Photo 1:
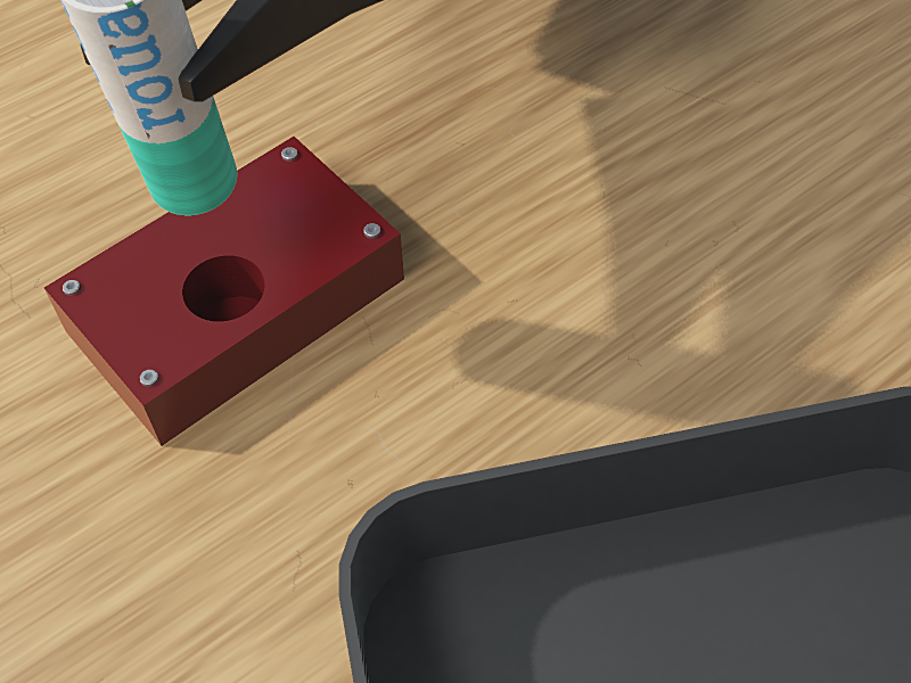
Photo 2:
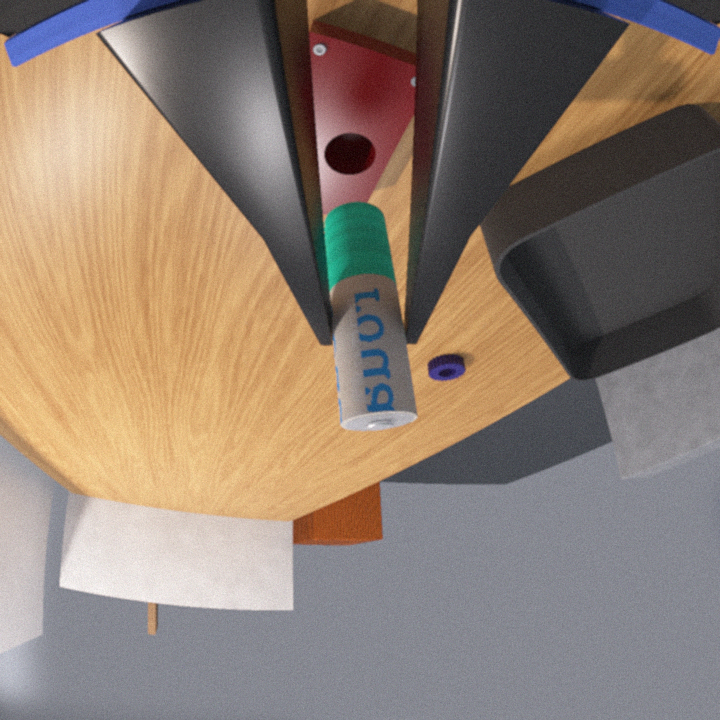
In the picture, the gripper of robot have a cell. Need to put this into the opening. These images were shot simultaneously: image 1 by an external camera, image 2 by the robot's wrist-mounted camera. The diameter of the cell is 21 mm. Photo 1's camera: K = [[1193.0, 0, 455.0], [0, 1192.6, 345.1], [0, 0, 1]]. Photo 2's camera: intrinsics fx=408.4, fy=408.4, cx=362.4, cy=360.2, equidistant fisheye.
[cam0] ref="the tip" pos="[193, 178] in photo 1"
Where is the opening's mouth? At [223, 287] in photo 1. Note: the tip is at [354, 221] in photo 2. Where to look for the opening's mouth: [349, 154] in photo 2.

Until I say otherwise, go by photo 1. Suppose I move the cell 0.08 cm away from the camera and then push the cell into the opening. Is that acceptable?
Not yet. Tilt the cell's rear end 3° right and 8° away from the camera, pivoting on its tip. Then make that move, and slide it straight in.
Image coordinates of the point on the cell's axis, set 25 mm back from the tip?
[167, 114]
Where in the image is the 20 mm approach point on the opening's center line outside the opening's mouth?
[209, 240]
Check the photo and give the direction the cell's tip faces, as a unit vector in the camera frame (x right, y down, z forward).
[0.02, 0.42, 0.91]
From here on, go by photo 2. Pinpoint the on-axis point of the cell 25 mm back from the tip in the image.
[362, 281]
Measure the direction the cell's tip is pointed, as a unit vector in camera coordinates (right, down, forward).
[-0.11, -0.93, 0.36]
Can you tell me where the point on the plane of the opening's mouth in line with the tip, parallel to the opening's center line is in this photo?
[352, 155]
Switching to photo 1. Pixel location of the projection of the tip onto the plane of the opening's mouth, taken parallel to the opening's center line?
[225, 289]
